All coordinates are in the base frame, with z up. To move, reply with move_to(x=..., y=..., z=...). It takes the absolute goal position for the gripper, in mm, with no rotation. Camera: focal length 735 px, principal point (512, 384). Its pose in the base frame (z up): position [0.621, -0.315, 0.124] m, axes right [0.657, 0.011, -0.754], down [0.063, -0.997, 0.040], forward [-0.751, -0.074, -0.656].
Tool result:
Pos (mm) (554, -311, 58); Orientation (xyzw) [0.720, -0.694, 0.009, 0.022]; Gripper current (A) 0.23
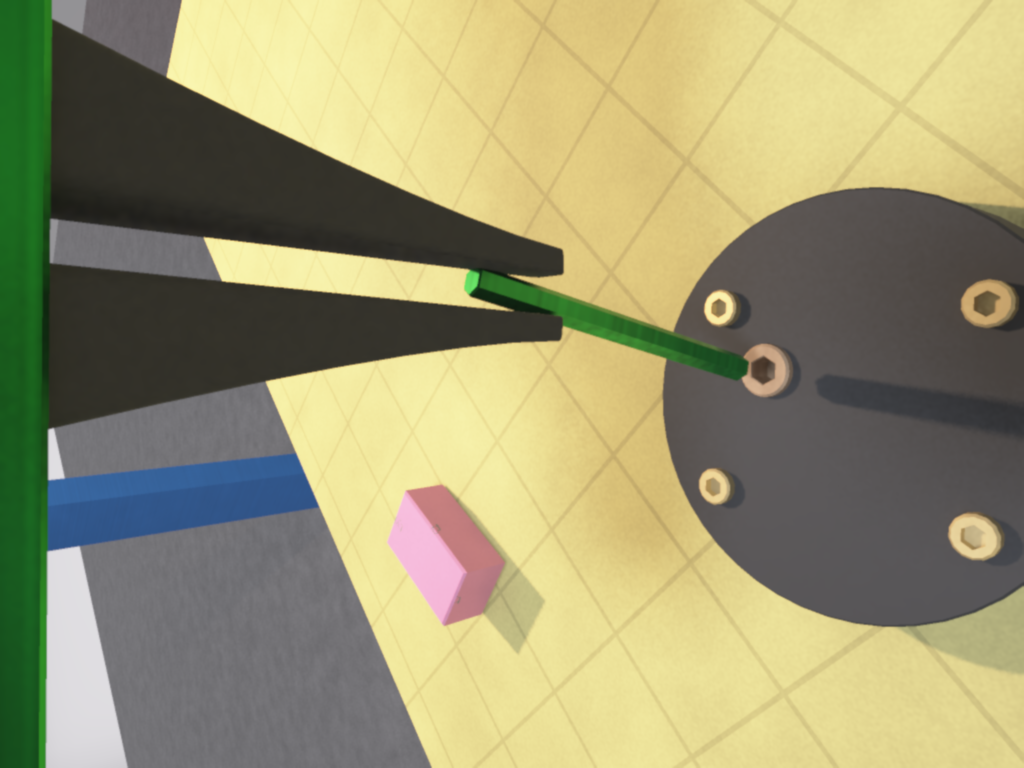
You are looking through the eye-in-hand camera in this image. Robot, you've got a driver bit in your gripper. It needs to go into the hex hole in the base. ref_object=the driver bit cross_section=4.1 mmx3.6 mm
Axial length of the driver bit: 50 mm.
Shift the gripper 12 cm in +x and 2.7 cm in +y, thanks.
move_to(x=674, y=-284, z=58)

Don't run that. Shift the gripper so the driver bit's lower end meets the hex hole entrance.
move_to(x=554, y=-312, z=51)
